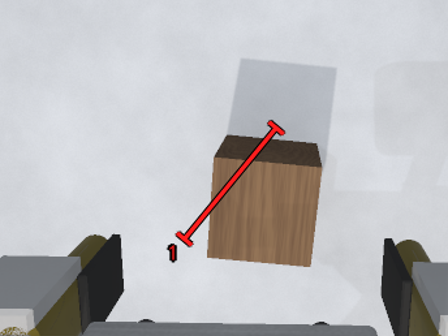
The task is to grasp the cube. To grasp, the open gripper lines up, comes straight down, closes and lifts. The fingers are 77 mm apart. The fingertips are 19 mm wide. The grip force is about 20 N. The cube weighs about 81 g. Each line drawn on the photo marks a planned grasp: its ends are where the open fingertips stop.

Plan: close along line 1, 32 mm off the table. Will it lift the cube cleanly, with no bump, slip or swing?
No.
